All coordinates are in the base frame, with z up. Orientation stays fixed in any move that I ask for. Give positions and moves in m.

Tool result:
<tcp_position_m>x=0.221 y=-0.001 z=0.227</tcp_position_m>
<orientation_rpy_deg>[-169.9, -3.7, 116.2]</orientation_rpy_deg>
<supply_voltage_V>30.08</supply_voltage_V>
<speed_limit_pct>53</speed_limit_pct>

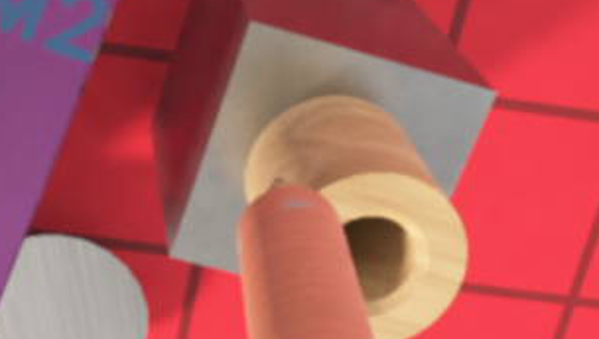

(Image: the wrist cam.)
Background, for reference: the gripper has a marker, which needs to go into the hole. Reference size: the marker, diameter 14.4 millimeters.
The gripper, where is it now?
x=0.221 y=-0.001 z=0.227
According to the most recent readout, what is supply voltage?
30.08 V
